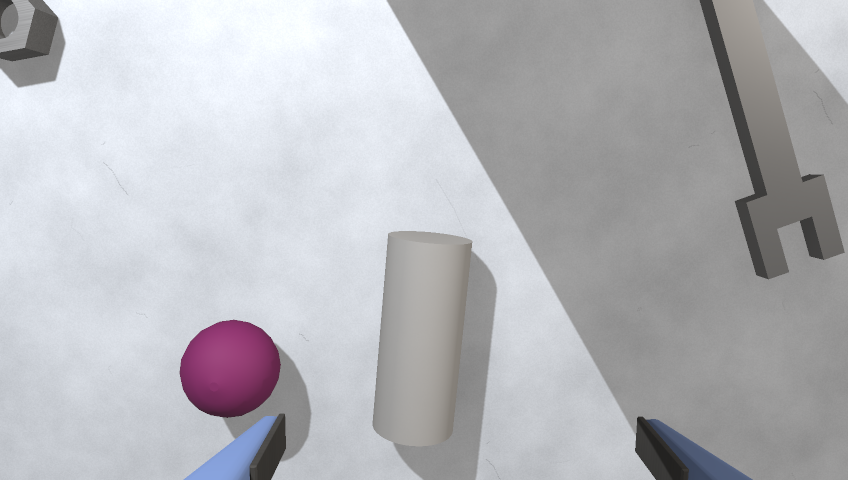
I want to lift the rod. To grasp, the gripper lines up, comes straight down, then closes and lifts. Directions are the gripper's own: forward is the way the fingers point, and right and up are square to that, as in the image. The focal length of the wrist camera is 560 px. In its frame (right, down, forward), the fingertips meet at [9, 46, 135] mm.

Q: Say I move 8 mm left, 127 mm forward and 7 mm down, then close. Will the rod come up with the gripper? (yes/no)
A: no

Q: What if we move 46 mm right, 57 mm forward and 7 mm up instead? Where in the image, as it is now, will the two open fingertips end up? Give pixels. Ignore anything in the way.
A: [460, 332] and [708, 335]

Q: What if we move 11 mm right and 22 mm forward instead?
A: [345, 393] and [646, 396]

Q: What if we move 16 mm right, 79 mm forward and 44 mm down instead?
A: [379, 439] and [594, 441]

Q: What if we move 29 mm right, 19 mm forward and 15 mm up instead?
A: [407, 346] and [718, 349]
